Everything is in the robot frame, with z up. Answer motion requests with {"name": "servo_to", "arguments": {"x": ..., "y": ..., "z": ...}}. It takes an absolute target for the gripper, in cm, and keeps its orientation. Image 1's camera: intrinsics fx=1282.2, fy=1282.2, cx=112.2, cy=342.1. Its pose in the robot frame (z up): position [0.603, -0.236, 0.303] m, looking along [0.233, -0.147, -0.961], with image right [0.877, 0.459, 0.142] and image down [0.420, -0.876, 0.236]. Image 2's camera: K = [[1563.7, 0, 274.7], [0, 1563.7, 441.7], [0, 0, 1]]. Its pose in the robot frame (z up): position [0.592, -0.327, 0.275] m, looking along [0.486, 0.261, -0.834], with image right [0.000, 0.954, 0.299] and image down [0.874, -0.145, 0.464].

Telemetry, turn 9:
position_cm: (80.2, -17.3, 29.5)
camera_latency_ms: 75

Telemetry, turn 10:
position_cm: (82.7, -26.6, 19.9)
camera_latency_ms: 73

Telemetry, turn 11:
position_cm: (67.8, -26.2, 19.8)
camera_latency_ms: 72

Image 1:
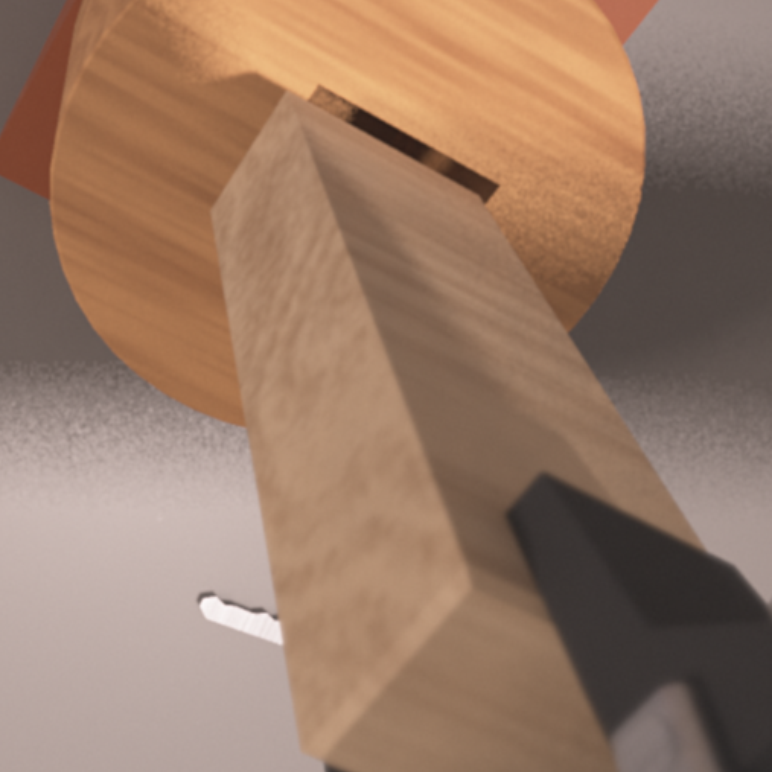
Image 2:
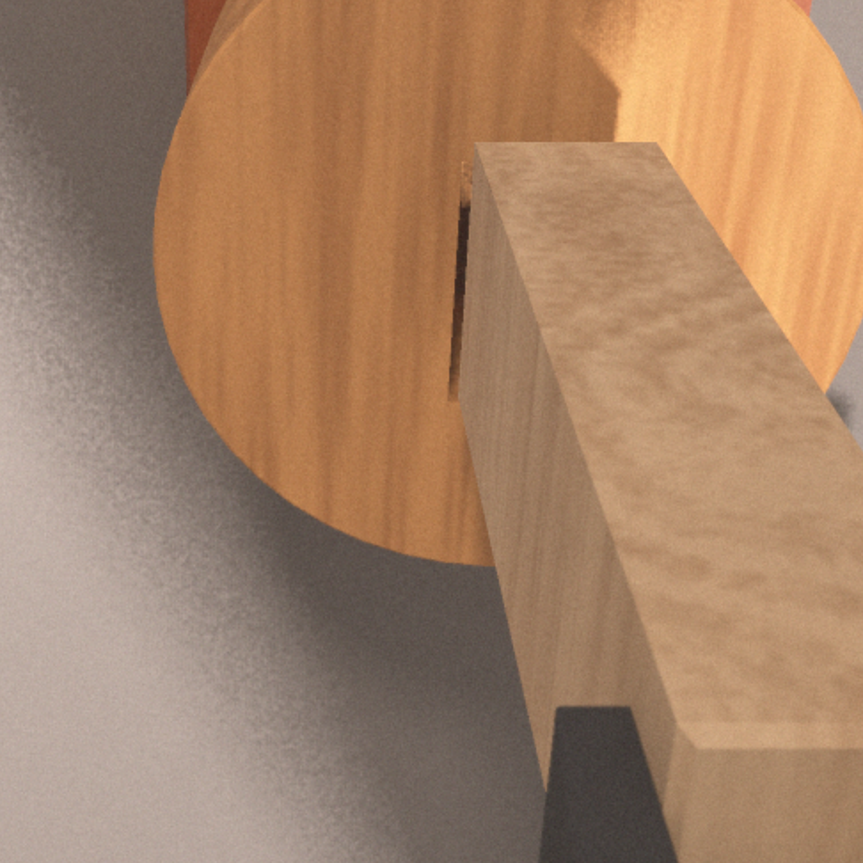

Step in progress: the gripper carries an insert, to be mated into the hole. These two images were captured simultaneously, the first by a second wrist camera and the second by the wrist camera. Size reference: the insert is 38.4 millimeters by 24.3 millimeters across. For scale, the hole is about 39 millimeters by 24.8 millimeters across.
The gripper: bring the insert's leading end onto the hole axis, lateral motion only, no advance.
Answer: {"name": "servo_to", "arguments": {"x": 68.6, "y": -26.2, "z": 19.8}}
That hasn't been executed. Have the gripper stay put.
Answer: {"name": "servo_to", "arguments": {"x": 67.8, "y": -26.2, "z": 19.8}}
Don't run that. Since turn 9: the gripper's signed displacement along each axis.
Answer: (-12.4, -8.9, -9.7)
